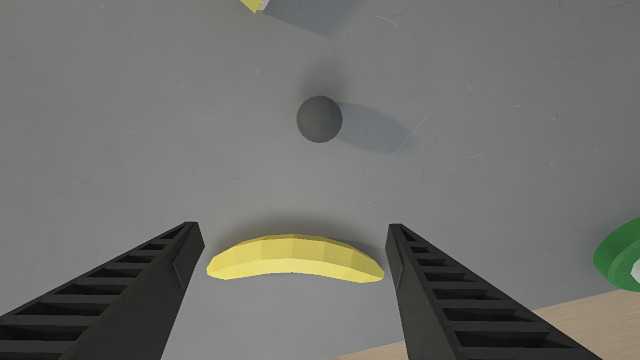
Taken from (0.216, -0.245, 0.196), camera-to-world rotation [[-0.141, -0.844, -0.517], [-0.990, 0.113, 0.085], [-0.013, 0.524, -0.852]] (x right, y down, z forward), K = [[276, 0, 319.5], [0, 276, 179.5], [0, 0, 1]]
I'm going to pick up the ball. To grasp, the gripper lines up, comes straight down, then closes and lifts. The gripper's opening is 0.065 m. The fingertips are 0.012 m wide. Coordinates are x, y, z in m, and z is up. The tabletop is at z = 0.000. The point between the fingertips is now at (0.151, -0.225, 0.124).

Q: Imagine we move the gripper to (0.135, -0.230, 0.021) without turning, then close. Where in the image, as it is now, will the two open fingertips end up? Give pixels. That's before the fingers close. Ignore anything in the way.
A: (272, 149) and (365, 150)

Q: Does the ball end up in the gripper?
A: No.

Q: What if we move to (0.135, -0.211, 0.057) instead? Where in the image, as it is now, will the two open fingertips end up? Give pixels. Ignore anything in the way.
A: (232, 179) and (341, 180)

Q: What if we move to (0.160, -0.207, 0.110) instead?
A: (161, 197) and (330, 199)

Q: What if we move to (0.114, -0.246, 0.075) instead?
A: (293, 220) and (408, 221)

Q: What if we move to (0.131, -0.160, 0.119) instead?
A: (77, 276) and (228, 278)

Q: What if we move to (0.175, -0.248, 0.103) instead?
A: (257, 139) and (435, 140)

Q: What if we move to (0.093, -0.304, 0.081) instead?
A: (398, 244) and (512, 245)

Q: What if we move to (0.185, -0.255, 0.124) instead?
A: (257, 133) and (491, 135)

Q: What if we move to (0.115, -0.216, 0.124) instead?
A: (211, 299) and (365, 301)
